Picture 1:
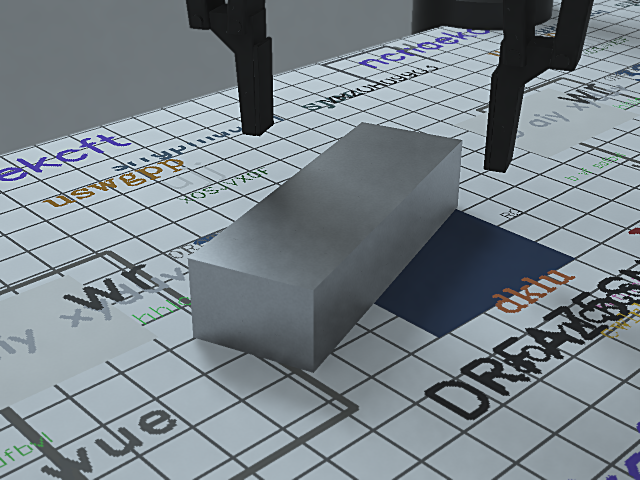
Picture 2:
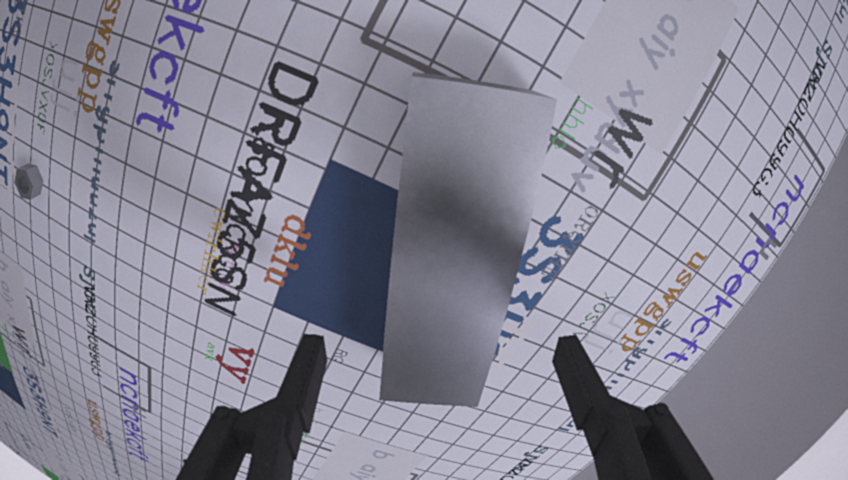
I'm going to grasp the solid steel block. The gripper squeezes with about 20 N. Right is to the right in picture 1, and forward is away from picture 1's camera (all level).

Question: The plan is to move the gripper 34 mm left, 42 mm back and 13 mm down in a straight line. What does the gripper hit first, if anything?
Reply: Nothing
